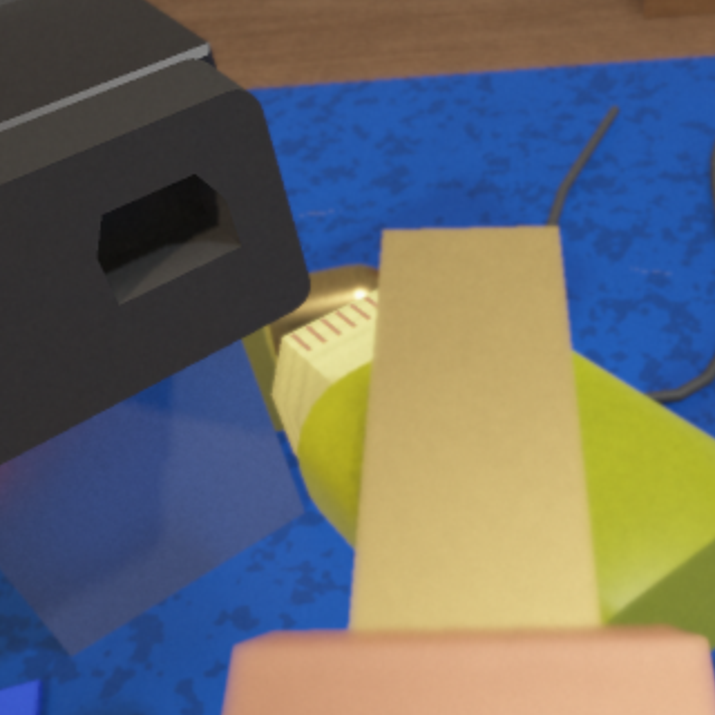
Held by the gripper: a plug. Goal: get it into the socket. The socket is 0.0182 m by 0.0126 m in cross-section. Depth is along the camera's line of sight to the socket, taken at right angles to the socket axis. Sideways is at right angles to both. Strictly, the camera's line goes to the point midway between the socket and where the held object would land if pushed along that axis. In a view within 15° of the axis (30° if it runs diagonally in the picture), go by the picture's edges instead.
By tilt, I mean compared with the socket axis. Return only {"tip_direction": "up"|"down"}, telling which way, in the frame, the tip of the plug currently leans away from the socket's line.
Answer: {"tip_direction": "down"}
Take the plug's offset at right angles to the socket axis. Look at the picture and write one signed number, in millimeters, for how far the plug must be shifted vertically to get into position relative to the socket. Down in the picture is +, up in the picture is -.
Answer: +4.8 mm
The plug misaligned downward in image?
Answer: No
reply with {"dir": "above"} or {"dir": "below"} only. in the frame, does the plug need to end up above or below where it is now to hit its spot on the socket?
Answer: {"dir": "below"}
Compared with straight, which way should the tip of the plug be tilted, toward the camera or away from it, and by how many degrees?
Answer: Toward the camera, 6°
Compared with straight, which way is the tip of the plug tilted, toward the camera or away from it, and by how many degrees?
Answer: Away from the camera, 6°
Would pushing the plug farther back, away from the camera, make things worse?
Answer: No
